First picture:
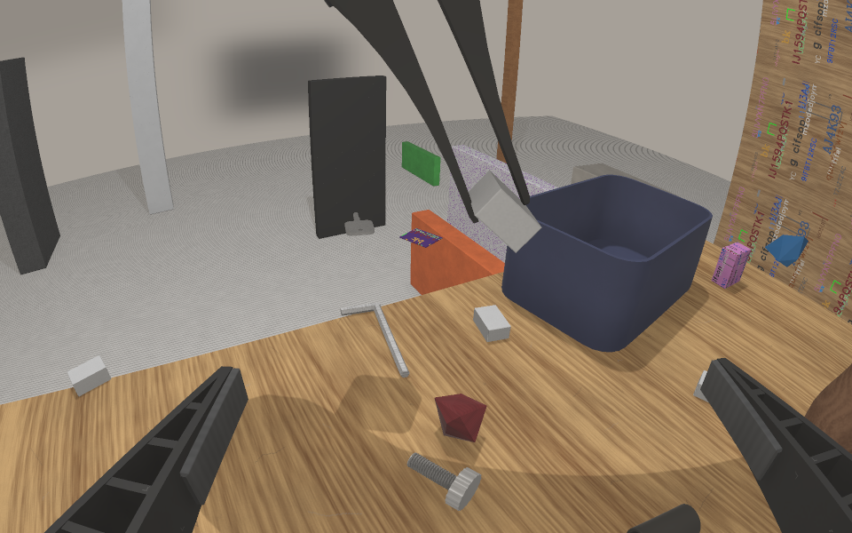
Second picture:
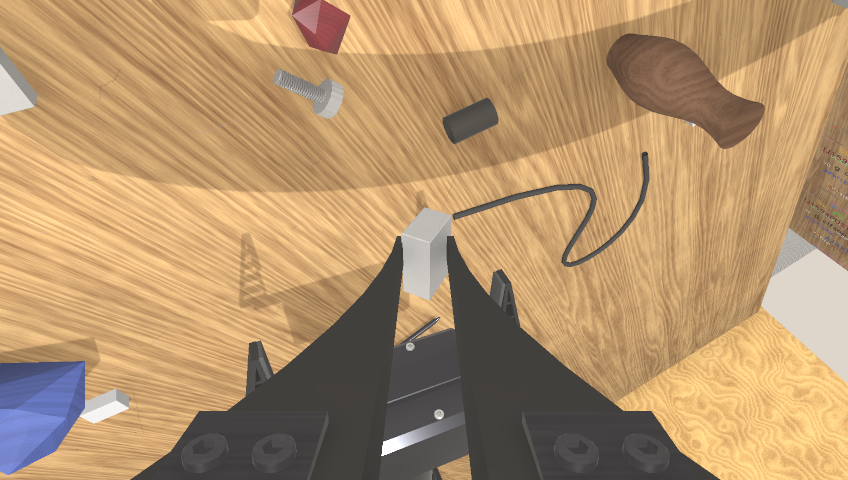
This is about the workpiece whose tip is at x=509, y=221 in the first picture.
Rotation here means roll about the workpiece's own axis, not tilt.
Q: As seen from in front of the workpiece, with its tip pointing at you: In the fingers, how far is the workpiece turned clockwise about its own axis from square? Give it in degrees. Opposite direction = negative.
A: -27
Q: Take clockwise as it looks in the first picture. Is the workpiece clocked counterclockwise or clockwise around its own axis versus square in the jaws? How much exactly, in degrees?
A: counterclockwise, 27°
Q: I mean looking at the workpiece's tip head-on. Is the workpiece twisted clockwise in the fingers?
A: no
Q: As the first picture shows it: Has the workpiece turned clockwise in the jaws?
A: no
